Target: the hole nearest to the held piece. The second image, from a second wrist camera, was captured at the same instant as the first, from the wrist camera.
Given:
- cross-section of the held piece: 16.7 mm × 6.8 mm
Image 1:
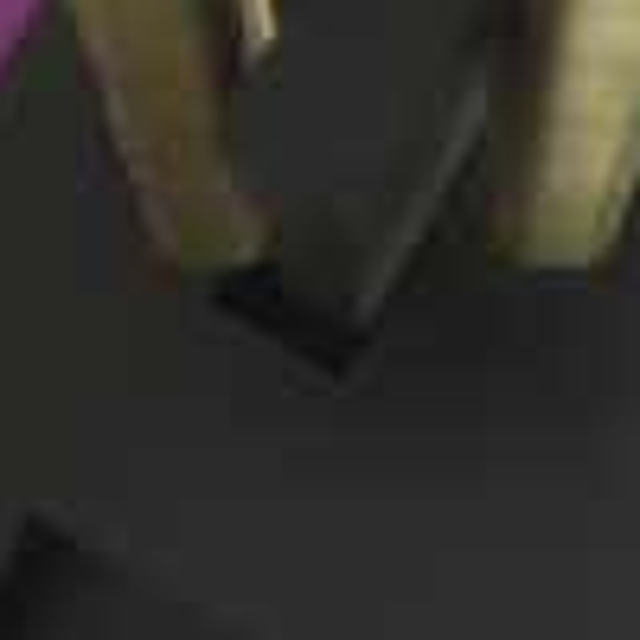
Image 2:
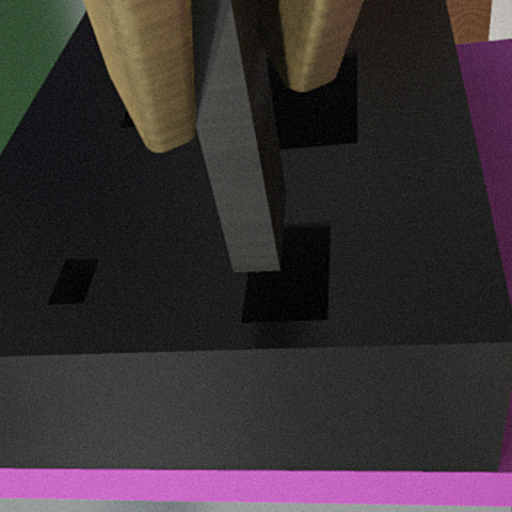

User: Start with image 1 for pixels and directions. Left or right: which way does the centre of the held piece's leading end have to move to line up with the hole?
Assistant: Left

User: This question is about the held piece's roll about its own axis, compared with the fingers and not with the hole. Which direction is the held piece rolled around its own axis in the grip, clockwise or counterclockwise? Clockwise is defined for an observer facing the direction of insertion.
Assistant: Clockwise

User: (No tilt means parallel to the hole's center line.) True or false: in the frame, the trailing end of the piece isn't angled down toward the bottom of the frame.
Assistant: True

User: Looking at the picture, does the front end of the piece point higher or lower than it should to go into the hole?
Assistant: lower

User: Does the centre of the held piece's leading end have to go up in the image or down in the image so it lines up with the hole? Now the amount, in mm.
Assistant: Up, 0.5 mm
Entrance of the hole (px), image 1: (345, 220)
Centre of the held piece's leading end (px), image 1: (379, 215)
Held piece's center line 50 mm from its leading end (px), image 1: (376, 27)
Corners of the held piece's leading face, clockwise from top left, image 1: (396, 103), (473, 146), (363, 330), (286, 287)
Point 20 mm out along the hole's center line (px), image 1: (329, 195)
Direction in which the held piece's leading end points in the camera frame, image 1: [-0.02, -0.12, 0.99]
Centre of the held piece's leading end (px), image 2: (261, 231)
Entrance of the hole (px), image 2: (288, 268)
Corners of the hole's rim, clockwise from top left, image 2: (255, 225), (331, 220), (327, 320), (240, 323)
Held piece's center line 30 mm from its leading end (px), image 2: (225, 52)
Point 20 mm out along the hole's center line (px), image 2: (270, 166)
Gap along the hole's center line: 9.2 mm
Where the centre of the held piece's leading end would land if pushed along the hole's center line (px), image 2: (269, 274)
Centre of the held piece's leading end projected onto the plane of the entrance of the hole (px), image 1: (383, 225)
